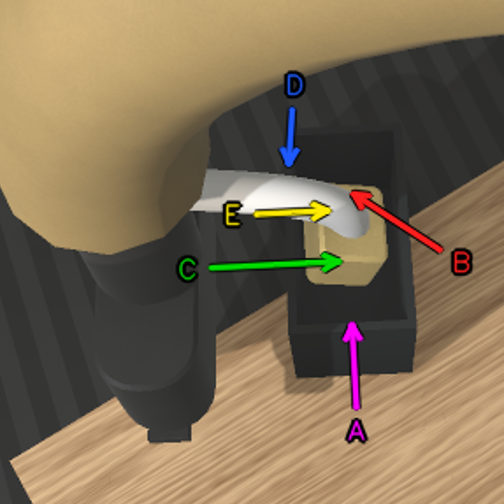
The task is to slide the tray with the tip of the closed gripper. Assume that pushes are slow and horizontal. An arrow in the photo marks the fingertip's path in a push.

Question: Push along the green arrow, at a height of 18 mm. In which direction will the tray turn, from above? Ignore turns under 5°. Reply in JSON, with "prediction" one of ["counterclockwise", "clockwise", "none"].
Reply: {"prediction": "none"}
